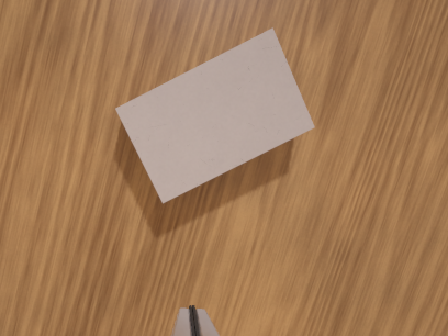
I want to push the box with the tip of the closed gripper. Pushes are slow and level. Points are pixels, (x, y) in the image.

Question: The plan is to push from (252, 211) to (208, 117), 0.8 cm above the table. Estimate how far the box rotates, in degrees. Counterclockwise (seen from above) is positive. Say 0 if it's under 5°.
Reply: 0
